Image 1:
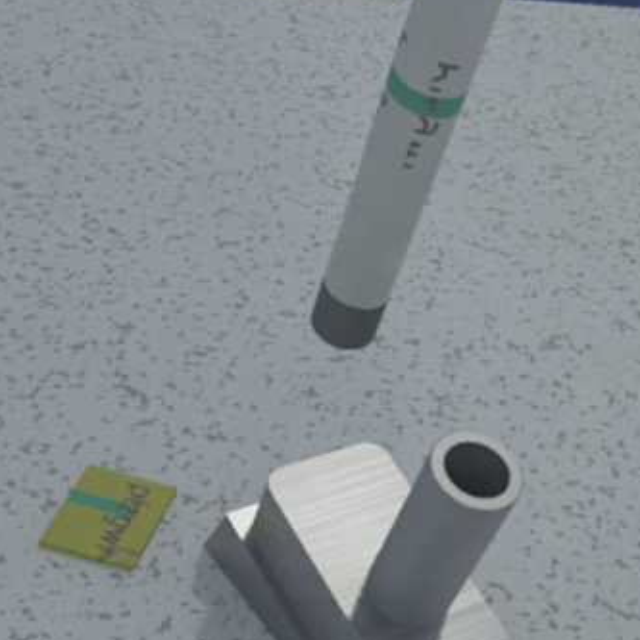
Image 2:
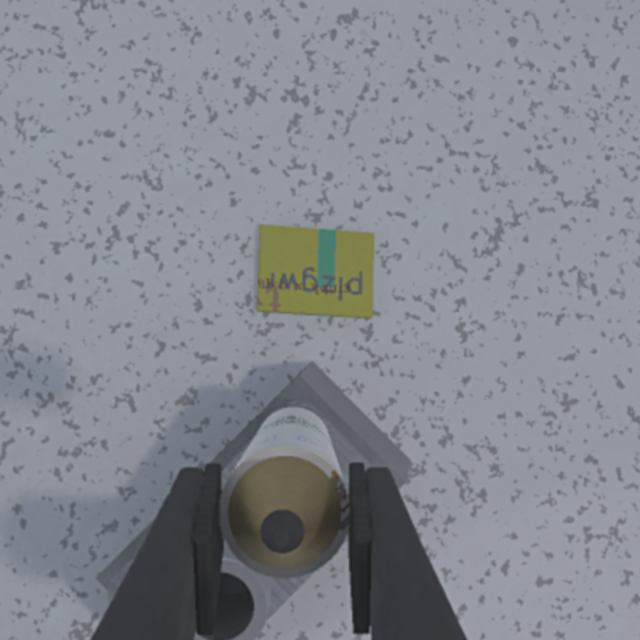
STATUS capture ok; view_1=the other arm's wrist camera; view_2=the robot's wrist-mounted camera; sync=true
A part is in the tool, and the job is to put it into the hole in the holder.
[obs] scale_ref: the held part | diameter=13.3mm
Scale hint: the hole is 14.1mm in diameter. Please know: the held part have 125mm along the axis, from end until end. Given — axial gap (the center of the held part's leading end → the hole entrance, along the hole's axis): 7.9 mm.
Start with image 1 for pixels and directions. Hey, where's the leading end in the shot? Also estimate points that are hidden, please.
(342, 328)
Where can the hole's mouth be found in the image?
(477, 469)
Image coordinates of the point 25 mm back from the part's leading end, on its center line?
(374, 234)
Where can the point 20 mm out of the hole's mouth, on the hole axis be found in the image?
(513, 406)
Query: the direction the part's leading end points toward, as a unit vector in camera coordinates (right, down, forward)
[-0.27, 0.57, 0.77]
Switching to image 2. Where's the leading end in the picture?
(294, 438)
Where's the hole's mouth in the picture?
(219, 606)
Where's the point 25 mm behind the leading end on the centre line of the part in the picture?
(292, 448)
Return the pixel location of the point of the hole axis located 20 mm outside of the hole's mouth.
(210, 632)
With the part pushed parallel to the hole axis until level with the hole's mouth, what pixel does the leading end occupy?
(294, 434)
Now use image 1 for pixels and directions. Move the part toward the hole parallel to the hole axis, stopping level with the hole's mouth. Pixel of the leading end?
(331, 354)
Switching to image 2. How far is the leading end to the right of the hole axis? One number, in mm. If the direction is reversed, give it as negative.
15
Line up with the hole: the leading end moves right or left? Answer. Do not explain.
Left
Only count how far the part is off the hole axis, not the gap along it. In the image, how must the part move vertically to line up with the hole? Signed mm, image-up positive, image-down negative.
-35 mm
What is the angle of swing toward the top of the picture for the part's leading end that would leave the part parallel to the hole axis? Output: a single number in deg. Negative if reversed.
1.4
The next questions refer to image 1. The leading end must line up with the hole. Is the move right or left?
Right
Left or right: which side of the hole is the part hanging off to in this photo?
left
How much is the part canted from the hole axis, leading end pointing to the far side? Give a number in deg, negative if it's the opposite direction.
0.0
